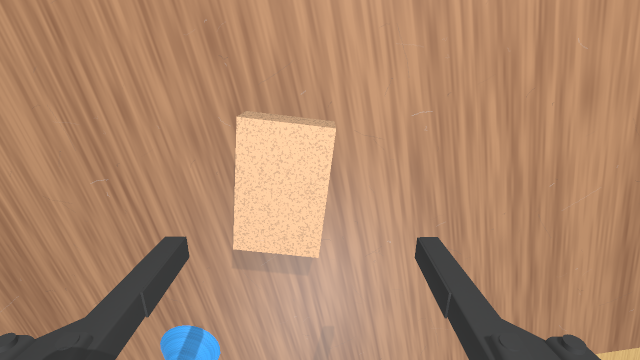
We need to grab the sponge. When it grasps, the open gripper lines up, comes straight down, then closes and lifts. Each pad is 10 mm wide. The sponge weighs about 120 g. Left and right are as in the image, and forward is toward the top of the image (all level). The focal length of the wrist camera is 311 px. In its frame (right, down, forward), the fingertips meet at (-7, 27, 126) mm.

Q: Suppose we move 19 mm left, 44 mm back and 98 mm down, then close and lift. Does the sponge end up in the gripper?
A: Yes.

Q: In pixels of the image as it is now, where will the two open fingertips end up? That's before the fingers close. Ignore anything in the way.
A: (223, 226) and (346, 227)

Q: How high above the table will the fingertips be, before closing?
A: 12 mm
